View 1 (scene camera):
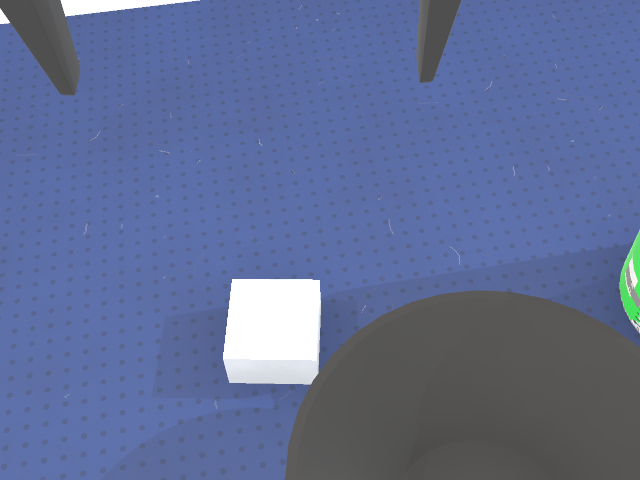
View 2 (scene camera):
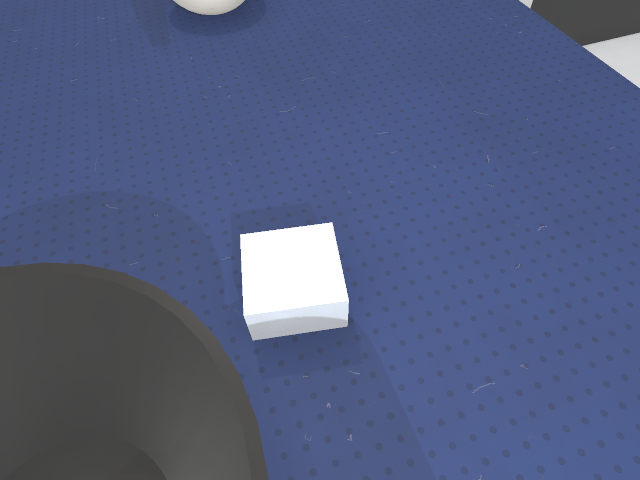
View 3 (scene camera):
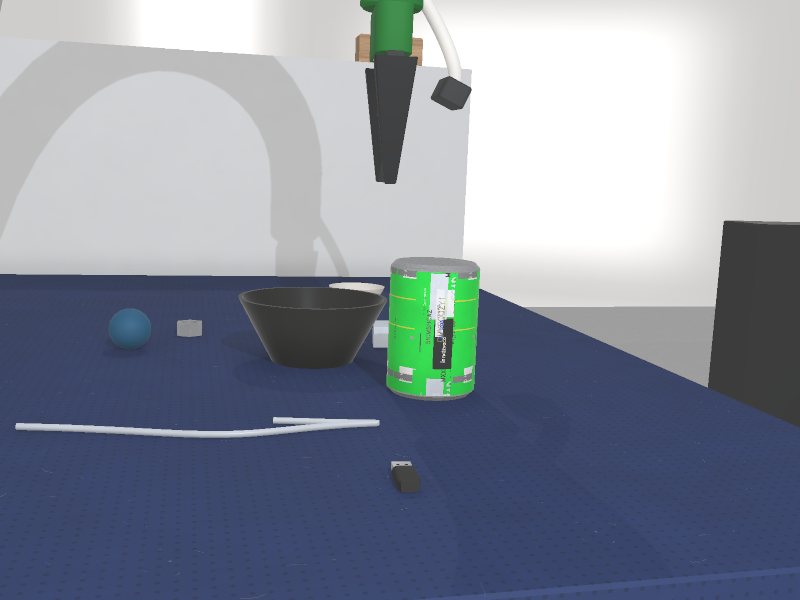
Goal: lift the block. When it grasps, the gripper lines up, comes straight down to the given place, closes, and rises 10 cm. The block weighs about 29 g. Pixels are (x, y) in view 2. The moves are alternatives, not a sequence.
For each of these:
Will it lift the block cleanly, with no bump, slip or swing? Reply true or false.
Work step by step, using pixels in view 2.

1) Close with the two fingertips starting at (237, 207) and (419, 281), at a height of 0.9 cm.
Way in: clear.
The fingers overlap it by 1.3 cm from their tips.
They meet a corner or a slope.
That's too steep for friction to hold.
Answer: false

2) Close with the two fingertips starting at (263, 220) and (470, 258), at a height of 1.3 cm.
Way in: clear.
The fingers overlap it by 0.9 cm from their tips.
They only catch its edge, so the first finger pushes it aside.
Answer: false

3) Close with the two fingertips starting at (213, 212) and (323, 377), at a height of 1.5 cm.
Way in: clear.
The fingers overlap it by 0.7 cm from their tips.
Width at the pads: 4.3 cm
Once gripped, the pads press on it about 10° from head-on.
Weight: about 29 g
Center of mass: (293, 280), 1.3 cm horizontally from the middle of where it's gripped
The pads can hold that.
Answer: true

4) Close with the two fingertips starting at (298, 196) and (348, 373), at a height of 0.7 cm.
Way in: clear.
The fingers overlap it by 1.5 cm from their tips.
Width at the pads: 3.8 cm
Once gripped, the pads press on it head-on.
Weight: about 29 g
Center of mass: (293, 280), 1.2 cm horizontally from the middle of where it's gripped
The pads can hold that.
Answer: true

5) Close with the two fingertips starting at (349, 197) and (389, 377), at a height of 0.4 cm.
Way in: clear.
Between the pads: nothing. They close 0.6 cm to the side of it.
Answer: false

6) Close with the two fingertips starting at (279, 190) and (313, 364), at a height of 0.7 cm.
Way in: clear.
The fingers overlap it by 1.5 cm from their tips.
Width at the pads: 3.7 cm
Once gripped, the pads press on it head-on.
Weight: about 29 g
Center of mass: (293, 280), 0.2 cm horizontally from the middle of where it's gripped
The pads can hold that.
Answer: true

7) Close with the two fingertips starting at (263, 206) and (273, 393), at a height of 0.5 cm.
Way in: a finger hits the bowl at (219, 348).
Answer: false

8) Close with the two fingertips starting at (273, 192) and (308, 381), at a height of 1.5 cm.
Way in: clear.
The fingers overlap it by 0.7 cm from their tips.
Width at the pads: 3.8 cm
Once gripped, the pads press on it head-on.
Weight: about 29 g
Center of mass: (293, 280), 0.2 cm horizontally from the middle of where it's gripped
The pads can hold that.
Answer: true
